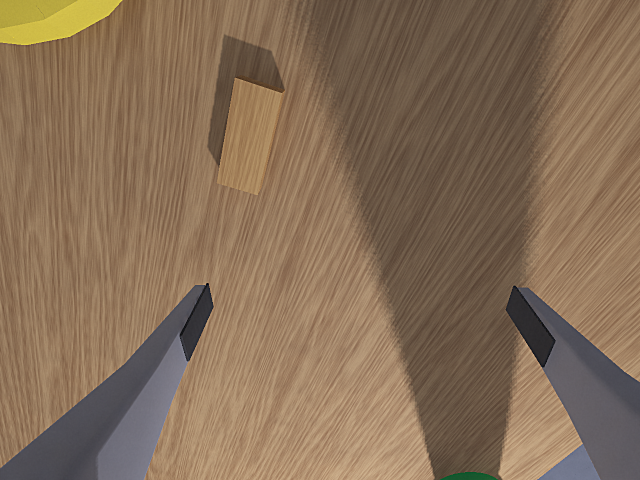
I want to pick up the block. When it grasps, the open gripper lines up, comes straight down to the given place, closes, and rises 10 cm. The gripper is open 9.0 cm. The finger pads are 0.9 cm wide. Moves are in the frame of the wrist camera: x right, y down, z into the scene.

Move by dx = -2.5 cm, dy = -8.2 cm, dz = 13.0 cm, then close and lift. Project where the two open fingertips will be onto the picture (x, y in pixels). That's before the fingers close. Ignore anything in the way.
(233, 143) and (367, 142)

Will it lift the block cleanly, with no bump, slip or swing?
No

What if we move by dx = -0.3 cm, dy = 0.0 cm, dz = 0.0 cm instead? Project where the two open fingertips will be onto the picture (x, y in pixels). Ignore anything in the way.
(200, 295) and (497, 297)

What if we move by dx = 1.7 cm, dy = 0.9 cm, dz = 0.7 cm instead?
(269, 318) and (550, 321)

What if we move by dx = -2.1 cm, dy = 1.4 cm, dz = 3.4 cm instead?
(186, 316) and (410, 318)

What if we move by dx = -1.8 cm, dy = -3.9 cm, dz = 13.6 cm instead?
(245, 208) and (375, 208)
